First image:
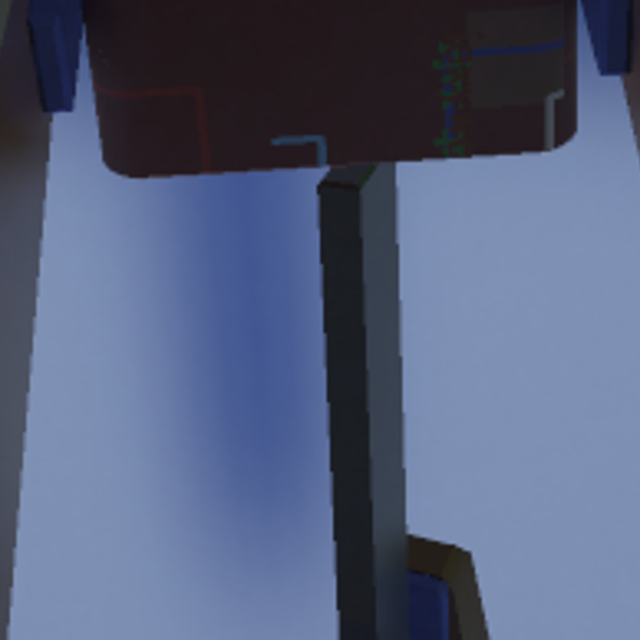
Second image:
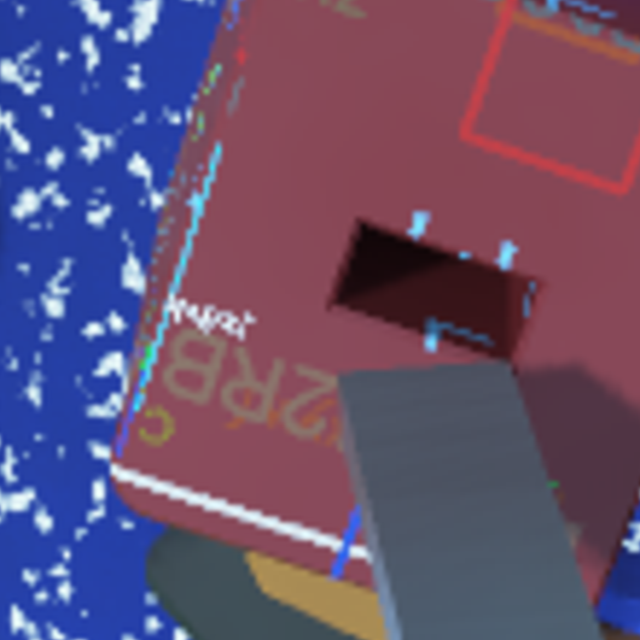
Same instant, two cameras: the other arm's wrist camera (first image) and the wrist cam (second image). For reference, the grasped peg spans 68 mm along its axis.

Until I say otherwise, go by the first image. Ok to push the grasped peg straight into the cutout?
No. Tilt the grasped peg's tail end 7.2° farther from the camera, pivoting on its tip. Turn it 20.8° clockwise, as seen from its tail end. Shift the grasped peg 2.1 mm left. Then push it straight in.
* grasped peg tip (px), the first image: [356, 158]
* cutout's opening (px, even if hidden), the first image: [325, 61]
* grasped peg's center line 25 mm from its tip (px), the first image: [366, 403]
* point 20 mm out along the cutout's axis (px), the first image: [338, 253]
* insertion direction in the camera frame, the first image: [-0.07, -0.85, -0.52]
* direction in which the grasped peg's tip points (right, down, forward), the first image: [-0.05, -0.91, -0.41]
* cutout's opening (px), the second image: [437, 297]
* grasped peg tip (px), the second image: [423, 395]
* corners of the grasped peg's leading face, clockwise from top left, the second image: [336, 369], [507, 357], [508, 421], [339, 433]
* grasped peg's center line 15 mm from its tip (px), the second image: [455, 509]
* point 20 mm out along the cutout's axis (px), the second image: [434, 432]
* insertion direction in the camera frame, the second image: [0.01, -0.56, 0.83]
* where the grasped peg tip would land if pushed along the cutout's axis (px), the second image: [425, 330]
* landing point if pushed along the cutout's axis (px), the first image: [350, 60]
